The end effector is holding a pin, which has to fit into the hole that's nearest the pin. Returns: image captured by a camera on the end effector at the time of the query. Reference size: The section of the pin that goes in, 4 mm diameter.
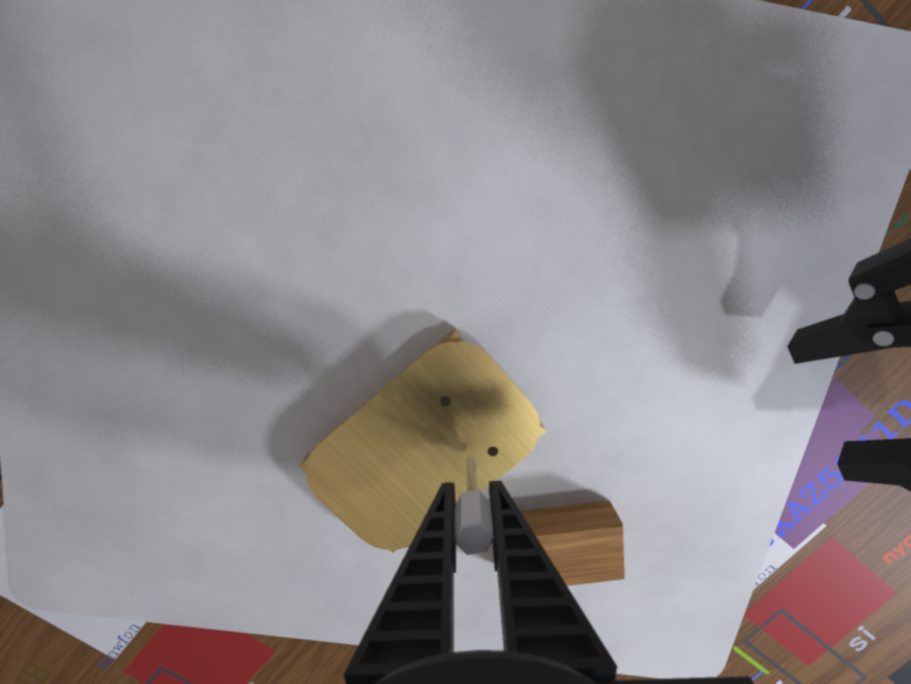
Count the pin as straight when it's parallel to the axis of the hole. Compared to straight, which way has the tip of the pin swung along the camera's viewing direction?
Toward the camera
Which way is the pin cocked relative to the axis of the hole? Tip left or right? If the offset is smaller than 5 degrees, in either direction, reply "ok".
ok
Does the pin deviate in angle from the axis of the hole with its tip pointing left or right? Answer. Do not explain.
Right
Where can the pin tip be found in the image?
(470, 461)
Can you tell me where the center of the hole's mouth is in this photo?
(492, 451)
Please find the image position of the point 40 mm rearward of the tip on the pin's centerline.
(473, 532)
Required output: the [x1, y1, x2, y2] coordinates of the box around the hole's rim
[487, 446, 498, 456]
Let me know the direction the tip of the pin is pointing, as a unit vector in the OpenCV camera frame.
[0.01, -0.29, 0.96]
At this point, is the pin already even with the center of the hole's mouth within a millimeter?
No
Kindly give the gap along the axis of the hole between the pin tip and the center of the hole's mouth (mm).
6.5 mm
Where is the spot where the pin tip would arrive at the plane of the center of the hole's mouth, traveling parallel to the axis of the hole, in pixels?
(469, 452)
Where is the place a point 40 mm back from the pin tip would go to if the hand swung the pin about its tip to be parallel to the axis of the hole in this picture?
(478, 528)
